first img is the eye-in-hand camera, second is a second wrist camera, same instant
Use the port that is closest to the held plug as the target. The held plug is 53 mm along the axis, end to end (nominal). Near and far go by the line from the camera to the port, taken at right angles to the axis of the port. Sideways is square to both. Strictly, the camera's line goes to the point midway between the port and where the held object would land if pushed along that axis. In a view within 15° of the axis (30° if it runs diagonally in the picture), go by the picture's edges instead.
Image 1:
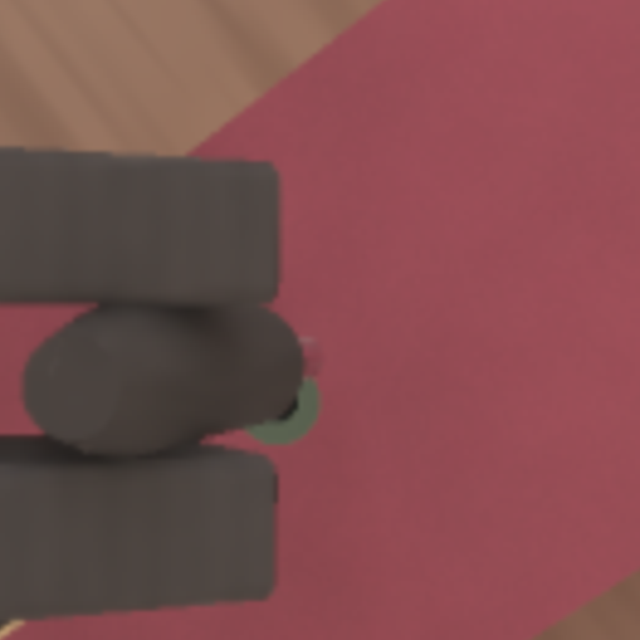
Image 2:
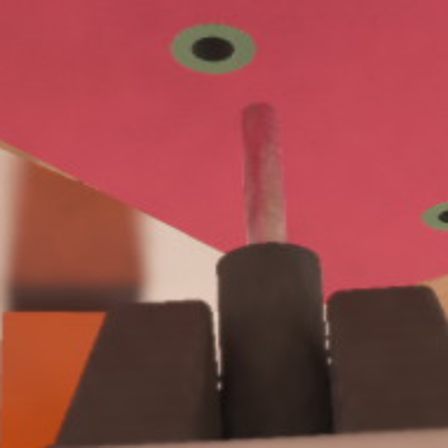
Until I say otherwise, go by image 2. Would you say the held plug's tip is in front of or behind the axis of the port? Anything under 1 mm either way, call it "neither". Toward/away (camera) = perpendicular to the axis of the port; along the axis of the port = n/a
behind
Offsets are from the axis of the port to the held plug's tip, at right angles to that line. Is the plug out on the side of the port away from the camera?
Yes
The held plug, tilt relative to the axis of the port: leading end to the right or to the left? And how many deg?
3° left
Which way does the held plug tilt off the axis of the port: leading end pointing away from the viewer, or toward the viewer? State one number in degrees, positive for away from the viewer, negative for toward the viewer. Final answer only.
1
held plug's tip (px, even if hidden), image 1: (305, 358)
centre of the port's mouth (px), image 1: (276, 399)
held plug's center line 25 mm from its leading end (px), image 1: (218, 368)
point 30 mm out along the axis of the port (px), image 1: (172, 443)
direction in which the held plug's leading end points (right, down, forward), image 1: [0.28, 0.02, 0.96]
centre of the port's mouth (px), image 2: (212, 49)
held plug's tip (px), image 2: (258, 109)
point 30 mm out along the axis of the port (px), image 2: (204, 320)
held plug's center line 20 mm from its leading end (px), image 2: (269, 284)
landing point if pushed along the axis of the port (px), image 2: (259, 70)
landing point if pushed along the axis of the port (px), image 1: (318, 353)
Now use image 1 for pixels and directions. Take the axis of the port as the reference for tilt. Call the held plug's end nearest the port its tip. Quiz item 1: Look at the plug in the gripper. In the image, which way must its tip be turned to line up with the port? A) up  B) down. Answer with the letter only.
A
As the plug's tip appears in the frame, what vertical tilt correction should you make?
Tip tilted up
